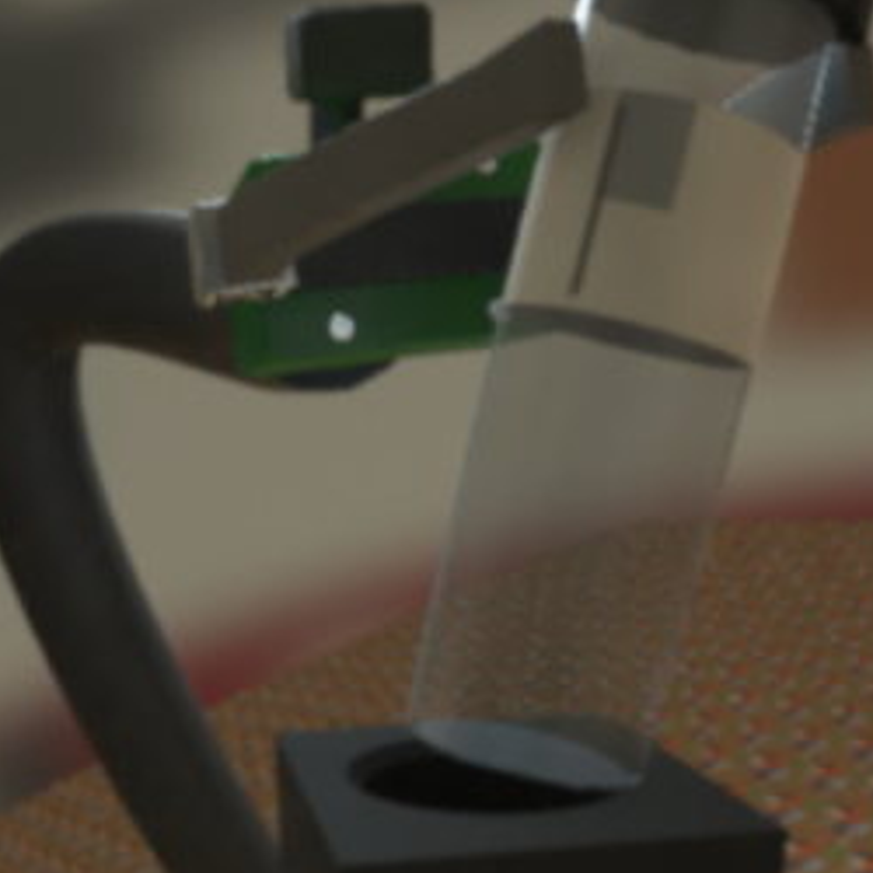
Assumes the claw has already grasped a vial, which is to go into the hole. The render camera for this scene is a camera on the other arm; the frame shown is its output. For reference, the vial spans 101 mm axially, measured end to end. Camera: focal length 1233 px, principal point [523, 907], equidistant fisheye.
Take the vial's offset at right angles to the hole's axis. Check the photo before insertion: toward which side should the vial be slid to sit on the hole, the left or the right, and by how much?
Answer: The left, 4.1 mm
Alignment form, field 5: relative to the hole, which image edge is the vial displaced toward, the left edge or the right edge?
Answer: Right edge
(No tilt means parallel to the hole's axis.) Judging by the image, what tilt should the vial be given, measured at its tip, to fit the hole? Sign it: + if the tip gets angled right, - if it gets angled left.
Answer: 12°
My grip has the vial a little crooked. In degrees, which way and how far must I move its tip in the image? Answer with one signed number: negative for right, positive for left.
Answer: -12°
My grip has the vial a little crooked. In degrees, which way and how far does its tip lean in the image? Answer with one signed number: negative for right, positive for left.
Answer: 12°
